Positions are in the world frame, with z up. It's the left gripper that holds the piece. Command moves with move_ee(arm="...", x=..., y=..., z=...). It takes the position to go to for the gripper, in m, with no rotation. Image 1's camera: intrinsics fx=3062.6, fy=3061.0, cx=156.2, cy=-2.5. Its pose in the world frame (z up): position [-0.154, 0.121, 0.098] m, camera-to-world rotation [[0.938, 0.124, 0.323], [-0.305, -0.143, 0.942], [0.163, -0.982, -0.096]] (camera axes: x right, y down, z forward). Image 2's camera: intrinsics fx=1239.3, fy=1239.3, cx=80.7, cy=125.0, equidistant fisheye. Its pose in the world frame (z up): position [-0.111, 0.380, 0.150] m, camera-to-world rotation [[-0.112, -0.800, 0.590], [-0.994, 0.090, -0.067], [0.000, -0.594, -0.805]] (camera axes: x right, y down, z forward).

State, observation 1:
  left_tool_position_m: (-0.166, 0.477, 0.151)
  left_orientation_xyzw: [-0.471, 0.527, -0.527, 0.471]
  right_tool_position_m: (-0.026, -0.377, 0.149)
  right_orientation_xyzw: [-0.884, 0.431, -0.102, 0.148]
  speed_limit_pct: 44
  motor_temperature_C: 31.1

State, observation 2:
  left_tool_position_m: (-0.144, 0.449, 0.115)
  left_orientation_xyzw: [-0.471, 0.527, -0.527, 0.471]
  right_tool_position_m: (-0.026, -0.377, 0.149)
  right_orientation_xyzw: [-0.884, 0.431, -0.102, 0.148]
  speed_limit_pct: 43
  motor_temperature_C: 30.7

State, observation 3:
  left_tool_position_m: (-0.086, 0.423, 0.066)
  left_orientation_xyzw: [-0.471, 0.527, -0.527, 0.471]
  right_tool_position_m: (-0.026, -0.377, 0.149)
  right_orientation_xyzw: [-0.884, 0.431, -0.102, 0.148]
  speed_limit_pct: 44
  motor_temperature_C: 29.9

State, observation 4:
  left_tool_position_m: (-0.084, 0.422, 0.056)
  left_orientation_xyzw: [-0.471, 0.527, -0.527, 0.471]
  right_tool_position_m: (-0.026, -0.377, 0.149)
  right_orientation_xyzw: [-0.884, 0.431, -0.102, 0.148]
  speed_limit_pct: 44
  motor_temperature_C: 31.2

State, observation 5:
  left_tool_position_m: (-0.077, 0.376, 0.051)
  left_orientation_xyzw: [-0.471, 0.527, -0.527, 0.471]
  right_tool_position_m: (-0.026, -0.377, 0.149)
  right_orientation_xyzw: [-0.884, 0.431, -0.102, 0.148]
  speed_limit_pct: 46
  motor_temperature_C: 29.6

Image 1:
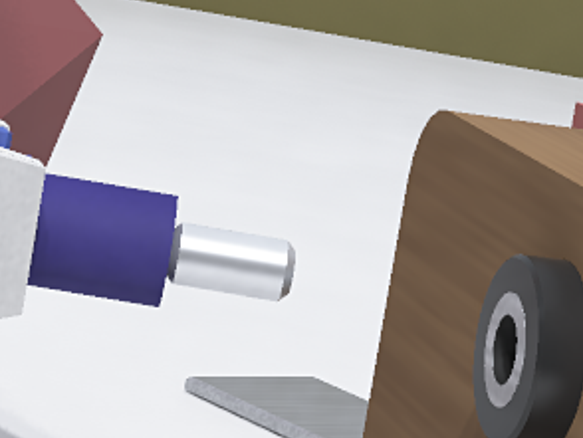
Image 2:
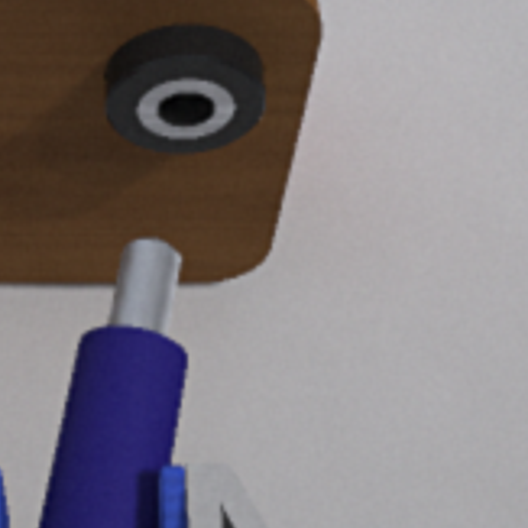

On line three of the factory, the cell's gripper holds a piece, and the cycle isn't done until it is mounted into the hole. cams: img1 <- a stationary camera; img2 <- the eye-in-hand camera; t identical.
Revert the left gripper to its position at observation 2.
move_ee(arm="left", x=-0.144, y=0.449, z=0.115)
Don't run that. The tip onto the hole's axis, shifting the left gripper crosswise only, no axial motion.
move_ee(arm="left", x=-0.077, y=0.372, z=0.047)
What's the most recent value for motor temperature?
29.6 C
